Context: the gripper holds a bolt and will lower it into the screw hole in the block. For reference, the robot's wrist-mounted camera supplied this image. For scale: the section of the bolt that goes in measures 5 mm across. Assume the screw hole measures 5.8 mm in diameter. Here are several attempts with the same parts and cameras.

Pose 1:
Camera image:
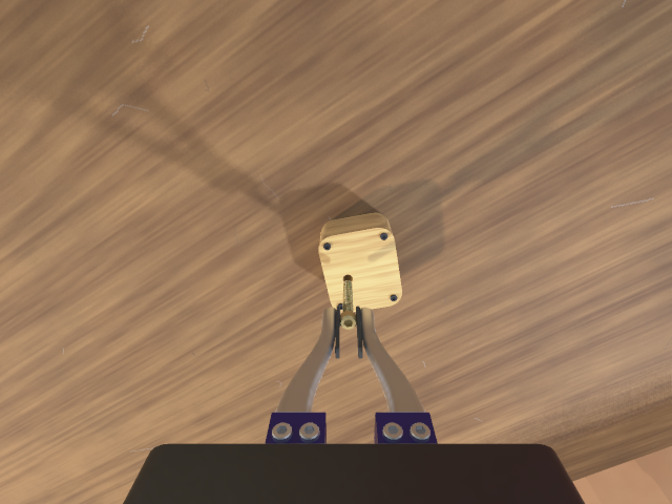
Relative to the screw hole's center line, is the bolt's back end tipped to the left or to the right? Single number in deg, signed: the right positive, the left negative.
0
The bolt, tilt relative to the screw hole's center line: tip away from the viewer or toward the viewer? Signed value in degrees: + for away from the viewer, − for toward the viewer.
-1
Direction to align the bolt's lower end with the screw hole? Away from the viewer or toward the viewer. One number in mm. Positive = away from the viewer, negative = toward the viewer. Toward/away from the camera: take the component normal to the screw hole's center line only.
+4
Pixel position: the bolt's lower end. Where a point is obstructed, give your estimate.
[347, 283]

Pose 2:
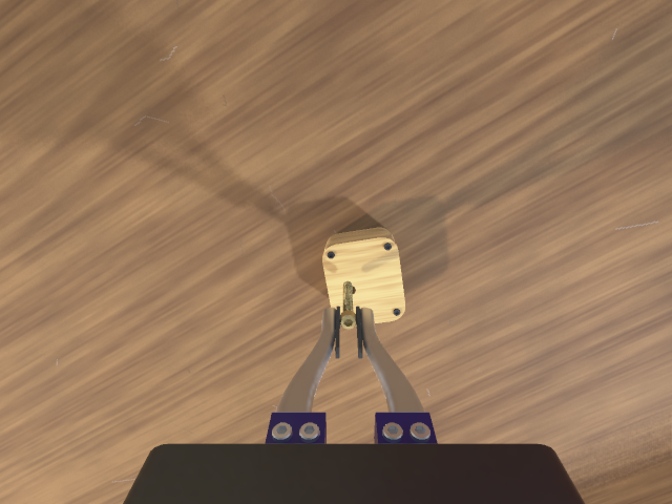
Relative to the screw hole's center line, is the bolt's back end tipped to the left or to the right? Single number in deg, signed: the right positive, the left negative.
+2
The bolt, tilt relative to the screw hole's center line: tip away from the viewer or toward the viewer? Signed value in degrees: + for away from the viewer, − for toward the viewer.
-8
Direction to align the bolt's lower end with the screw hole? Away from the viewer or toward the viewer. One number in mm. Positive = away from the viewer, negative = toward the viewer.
+7
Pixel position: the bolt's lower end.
[347, 284]

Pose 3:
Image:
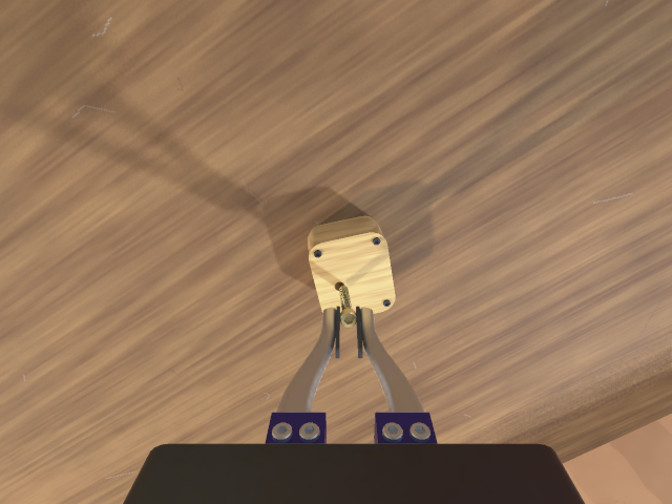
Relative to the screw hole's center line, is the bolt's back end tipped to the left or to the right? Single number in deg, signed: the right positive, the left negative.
0
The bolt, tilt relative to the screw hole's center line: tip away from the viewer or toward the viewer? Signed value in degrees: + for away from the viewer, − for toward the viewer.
+8
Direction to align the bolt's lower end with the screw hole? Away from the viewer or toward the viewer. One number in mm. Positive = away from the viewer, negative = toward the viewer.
0
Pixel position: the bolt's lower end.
[343, 289]

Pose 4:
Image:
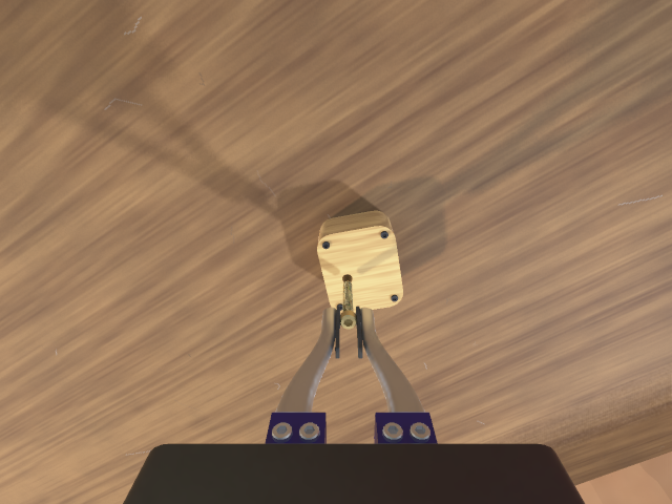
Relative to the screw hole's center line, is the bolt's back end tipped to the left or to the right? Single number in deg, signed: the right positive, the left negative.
0
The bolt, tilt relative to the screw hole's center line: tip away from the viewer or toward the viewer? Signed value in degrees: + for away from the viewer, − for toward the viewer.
0
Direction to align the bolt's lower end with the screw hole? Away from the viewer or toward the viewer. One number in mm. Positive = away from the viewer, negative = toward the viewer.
0
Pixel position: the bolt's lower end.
[347, 284]

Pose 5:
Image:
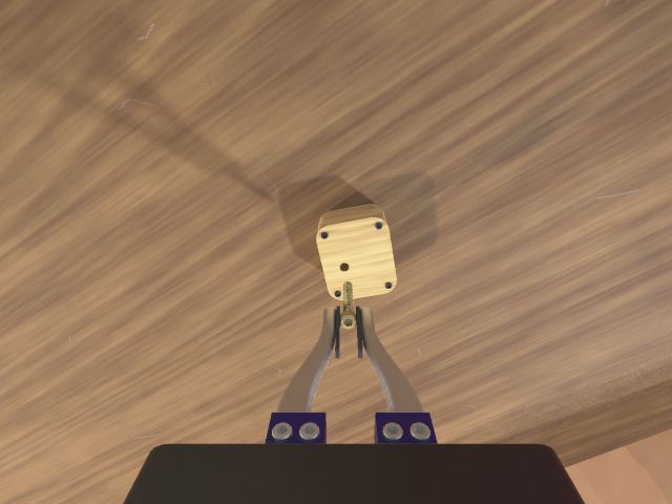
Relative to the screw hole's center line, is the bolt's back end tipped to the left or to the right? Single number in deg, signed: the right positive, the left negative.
0
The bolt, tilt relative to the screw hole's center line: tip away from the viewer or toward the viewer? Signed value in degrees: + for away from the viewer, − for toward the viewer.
0
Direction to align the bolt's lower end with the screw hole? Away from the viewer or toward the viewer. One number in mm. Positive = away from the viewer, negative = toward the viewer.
+1
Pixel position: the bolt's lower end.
[347, 285]

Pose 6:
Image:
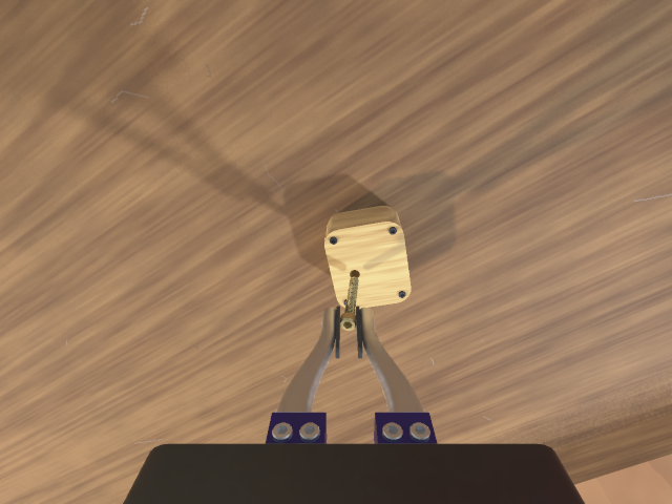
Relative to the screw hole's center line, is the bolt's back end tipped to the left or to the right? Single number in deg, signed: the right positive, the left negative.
-5
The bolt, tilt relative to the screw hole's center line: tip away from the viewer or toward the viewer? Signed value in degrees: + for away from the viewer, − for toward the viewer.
-6
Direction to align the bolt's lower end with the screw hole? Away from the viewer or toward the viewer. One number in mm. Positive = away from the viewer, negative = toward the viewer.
0
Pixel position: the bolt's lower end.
[354, 280]

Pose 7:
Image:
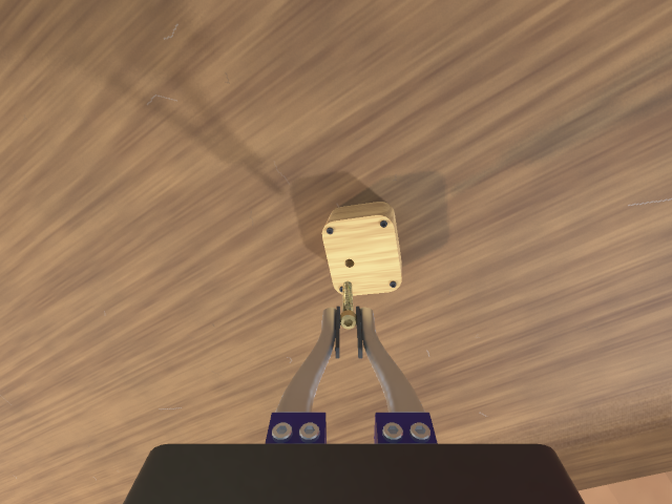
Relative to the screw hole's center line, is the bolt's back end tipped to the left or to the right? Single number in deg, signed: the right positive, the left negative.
+7
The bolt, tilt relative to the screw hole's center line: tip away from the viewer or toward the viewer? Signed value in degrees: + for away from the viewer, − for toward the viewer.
+3
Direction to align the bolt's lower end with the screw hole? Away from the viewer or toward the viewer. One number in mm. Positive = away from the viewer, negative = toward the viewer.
+1
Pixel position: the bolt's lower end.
[347, 284]

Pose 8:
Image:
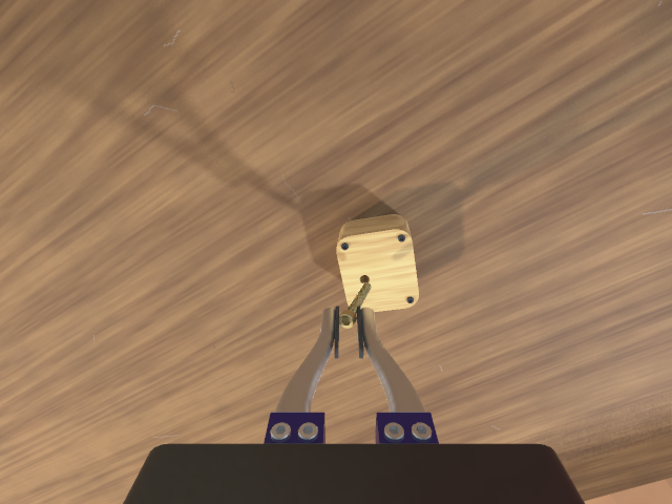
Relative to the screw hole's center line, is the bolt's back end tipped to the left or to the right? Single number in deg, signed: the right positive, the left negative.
-15
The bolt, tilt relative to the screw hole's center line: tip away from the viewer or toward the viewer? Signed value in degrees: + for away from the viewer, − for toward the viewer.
0
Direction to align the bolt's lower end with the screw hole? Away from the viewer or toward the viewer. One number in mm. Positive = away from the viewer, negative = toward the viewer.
+4
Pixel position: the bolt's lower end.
[367, 286]
